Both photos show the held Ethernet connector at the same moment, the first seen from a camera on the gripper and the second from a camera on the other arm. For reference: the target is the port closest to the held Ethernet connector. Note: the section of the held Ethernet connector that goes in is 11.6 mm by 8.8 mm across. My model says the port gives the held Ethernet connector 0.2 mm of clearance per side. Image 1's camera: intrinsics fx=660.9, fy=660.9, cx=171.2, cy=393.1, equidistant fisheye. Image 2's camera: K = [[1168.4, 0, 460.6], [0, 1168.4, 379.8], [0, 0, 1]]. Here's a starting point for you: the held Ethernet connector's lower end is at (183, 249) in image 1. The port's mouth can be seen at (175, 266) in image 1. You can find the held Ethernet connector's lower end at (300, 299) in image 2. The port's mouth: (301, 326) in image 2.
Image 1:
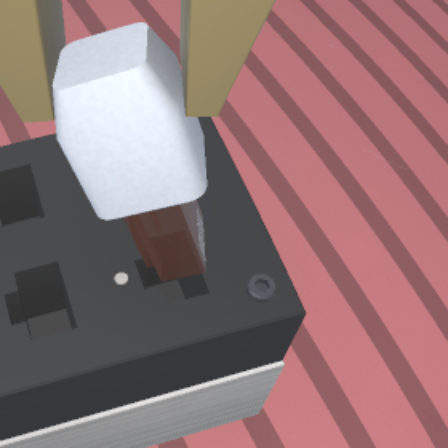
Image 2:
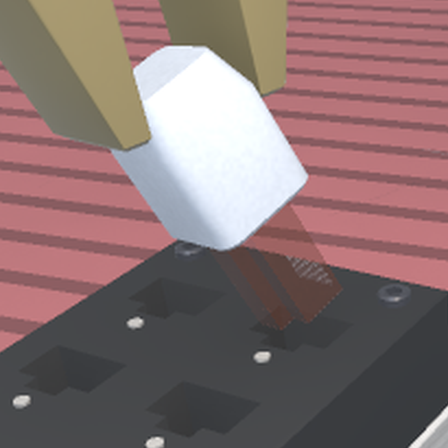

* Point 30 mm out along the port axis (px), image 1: (192, 127)
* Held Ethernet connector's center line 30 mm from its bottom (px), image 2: (173, 107)
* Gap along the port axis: 3 mm
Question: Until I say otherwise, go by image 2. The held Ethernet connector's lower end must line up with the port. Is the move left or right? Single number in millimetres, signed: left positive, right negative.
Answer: 0
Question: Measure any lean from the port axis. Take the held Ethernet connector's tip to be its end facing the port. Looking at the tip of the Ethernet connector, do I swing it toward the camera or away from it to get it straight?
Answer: Toward
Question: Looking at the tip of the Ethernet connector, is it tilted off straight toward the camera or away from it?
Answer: Away
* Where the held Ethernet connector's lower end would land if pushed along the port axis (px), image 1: (181, 261)
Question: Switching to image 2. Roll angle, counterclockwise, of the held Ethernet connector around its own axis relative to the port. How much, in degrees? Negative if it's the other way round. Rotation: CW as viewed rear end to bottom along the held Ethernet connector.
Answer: -17
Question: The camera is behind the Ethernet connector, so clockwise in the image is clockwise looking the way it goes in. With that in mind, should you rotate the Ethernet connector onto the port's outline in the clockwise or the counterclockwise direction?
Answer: Rotate it in the counterclockwise direction.
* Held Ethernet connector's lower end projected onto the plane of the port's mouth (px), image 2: (303, 321)
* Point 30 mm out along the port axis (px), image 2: (269, 105)
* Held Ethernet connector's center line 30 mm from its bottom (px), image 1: (113, 84)
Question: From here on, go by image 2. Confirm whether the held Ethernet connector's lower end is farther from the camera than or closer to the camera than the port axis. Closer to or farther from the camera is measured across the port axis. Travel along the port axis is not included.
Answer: Farther
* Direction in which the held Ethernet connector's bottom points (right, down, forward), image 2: [0.41, 0.70, 0.59]
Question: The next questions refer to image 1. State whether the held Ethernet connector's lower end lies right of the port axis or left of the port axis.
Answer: Right
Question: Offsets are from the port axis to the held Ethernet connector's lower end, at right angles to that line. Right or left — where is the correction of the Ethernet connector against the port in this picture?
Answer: Left
